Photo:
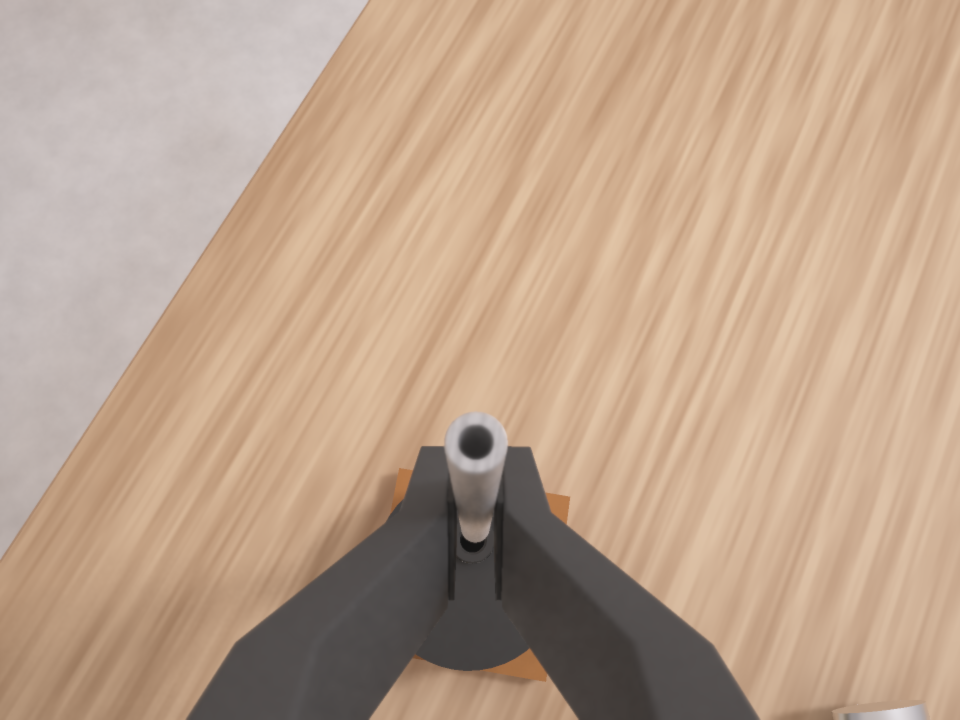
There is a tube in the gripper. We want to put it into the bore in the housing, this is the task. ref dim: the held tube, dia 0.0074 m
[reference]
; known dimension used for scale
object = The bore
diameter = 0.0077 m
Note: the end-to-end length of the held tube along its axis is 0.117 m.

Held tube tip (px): (475, 527)
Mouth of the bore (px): (472, 539)
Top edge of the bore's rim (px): (472, 527)
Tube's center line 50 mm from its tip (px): (475, 506)
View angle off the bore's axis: 4°
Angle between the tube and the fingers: 38°

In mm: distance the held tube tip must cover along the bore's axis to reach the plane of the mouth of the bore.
Unclear from nearly end-on: about 27 to 52 mm. A side view would help.
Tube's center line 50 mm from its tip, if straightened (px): (475, 506)
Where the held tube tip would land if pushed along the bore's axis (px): (475, 538)
